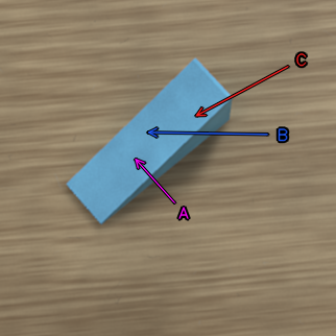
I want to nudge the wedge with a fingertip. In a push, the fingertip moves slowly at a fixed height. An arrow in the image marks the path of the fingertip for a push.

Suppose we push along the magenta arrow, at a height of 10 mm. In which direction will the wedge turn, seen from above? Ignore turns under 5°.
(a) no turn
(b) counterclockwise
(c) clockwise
c
